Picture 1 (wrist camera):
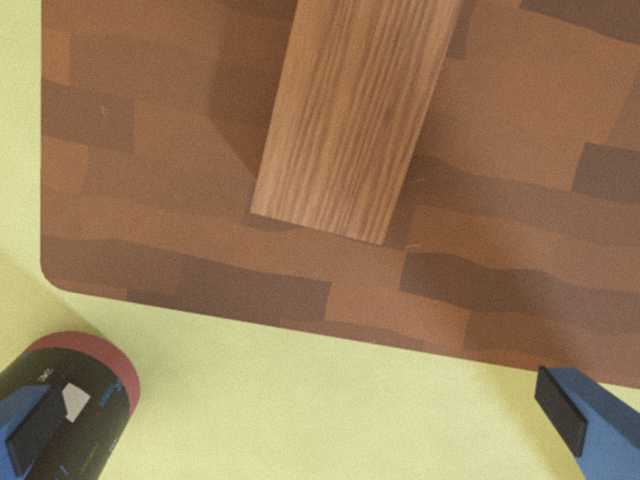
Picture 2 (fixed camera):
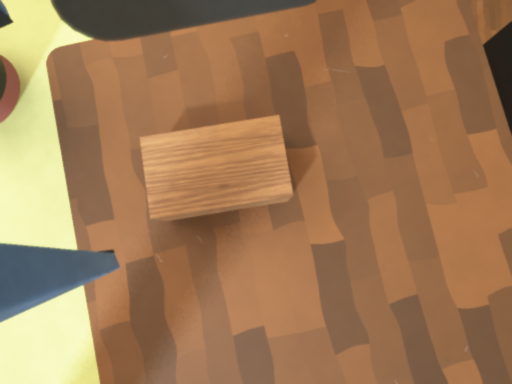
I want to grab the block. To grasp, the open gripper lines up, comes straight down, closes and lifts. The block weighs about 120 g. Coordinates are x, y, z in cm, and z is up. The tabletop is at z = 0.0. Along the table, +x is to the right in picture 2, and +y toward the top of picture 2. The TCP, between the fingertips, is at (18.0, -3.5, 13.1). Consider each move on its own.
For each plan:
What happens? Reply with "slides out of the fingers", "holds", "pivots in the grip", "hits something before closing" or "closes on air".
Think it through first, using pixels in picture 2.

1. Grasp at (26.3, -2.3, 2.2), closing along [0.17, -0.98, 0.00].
Open fingertips: (255, 95) and (280, 232)
Their height above the table: 2.2 cm
Way in: clear.
The fingers overlap it by 2.1 cm from their tips.
Width at the pads: 5.0 cm
Once gripped, the pads press on it head-on.
Weight: about 120 g
Center of mass: (219, 171), 3.3 cm horizontally from the middle of where it's gripped
The pads can hold that.
Answer: holds

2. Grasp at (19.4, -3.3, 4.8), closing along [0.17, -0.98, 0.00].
Open fingertips: (143, 94) and (166, 248)
Their height above the table: 4.8 cm
Way in: clear.
Between the pads: nothing. They close 0.5 cm short of it.
Answer: closes on air

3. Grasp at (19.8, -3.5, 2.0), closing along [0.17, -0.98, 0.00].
Open fingertips: (162, 112) and (183, 249)
Their height above the table: 2.0 cm
Way in: clear.
The fingers overlap it by 2.2 cm from their tips.
Width at the pads: 5.1 cm
Once gripped, the pads press on it head-on.
Weight: about 120 g
Center of mass: (219, 171), 3.2 cm horizontally from the middle of where it's gripped
The pads can hold that.
Answer: holds

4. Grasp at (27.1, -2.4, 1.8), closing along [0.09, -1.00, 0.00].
Open fingertips: (273, 97) and (287, 233)
Their height above the table: 1.8 cm
Way in: clear.
The fingers overlap it by 2.4 cm from their tips.
Width at the pads: 5.1 cm
Once gripped, the pads press on it head-on.
Weight: about 120 g
Center of mass: (219, 171), 4.3 cm horizontally from the middle of where it's gripped
The pads can hold that.
Answer: holds

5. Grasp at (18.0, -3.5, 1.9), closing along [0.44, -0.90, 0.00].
Open fingertips: (118, 119) and (176, 243)
Their height above the table: 1.9 cm
Way in: clear.
The fingers overlap it by 2.3 cm from their tips.
They meet a corner or a slope.
That's too steep for friction to hold.
Answer: slides out of the fingers

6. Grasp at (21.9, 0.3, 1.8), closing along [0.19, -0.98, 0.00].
Open fingertips: (193, 62) and (216, 193)
Their height above the table: 1.8 cm
Way in: a finger hits the block at (206, 190).
Answer: hits something before closing

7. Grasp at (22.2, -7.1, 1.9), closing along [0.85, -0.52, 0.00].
Open fingertips: (147, 196) and (267, 271)
Their height above the table: 1.9 cm
Way in: clear.
The fingers overlap it by 2.3 cm from their tips.
They meet a corner or a slope.
That's too steep for friction to hold.
Answer: slides out of the fingers

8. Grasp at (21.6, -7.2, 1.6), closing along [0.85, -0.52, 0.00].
Open fingertips: (141, 198) and (259, 272)
Their height above the table: 1.6 cm
Way in: clear.
The fingers overlap it by 2.7 cm from their tips.
They meet a corner or a slope.
That's too steep for friction to hold.
Answer: slides out of the fingers
